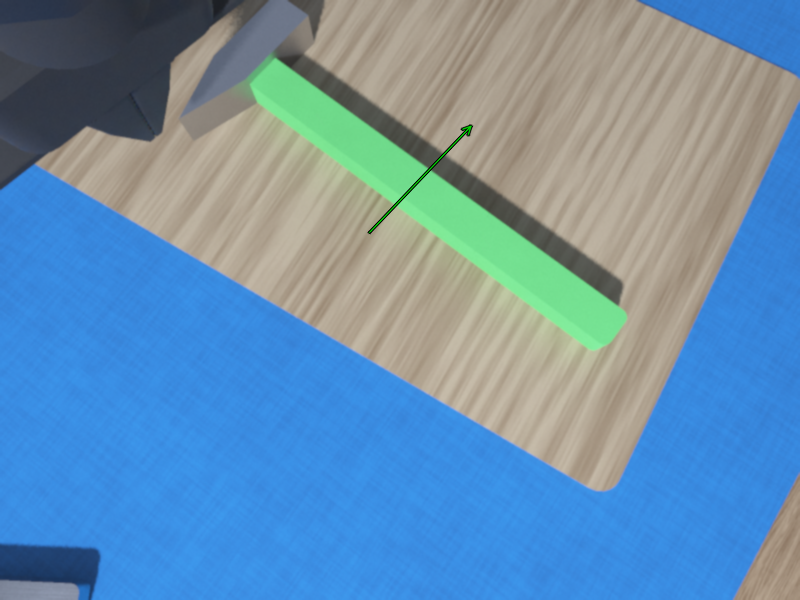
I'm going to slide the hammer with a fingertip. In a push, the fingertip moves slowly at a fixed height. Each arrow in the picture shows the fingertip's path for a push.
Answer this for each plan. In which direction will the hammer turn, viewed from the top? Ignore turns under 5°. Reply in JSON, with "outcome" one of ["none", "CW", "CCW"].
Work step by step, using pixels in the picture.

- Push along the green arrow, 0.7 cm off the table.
Center of mass: (277, 81)
Path: (369, 232) to (470, 126)
Looking along the push, its line passes 10.4 cm right of the center of mass.
Pushing on the right turns it counterclockwise.
Answer: {"outcome": "CCW"}
